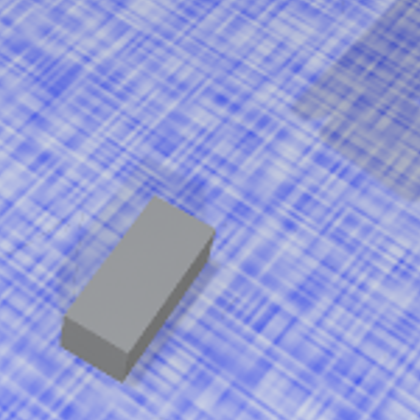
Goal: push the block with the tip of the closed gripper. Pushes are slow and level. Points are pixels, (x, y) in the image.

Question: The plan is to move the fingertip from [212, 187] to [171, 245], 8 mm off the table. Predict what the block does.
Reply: It slides along with almost no turn.
